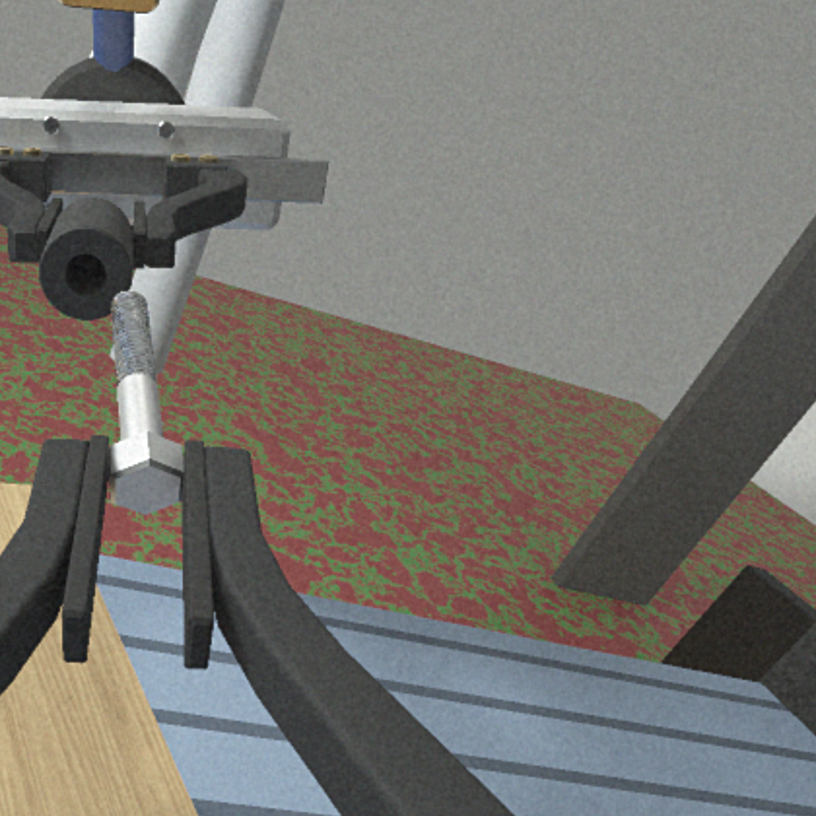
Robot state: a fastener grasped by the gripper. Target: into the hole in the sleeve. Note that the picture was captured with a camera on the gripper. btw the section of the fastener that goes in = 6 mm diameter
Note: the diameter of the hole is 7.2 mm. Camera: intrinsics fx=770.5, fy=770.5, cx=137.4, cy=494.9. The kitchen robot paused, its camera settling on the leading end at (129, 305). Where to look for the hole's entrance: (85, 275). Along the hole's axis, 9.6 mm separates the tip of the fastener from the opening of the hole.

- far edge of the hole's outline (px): (83, 295)
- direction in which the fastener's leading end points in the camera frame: [-0.07, -0.75, 0.66]
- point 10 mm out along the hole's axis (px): (82, 291)
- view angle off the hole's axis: 15°
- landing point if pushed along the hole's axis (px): (129, 289)
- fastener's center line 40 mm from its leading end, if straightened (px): (126, 407)

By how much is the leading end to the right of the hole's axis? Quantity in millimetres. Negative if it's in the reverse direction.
7.7

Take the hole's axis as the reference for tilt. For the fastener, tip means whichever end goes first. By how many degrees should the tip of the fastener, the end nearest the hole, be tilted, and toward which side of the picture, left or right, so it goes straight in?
6° to the right

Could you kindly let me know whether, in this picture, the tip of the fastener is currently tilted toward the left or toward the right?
The tip is tilted toward the left.

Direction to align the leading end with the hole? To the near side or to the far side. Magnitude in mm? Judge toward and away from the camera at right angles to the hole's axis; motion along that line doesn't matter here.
near side, 1.3 mm

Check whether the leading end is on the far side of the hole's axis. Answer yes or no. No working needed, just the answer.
yes

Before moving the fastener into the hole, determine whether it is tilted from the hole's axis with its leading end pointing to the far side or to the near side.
near side

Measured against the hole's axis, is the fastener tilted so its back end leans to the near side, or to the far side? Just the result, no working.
far side
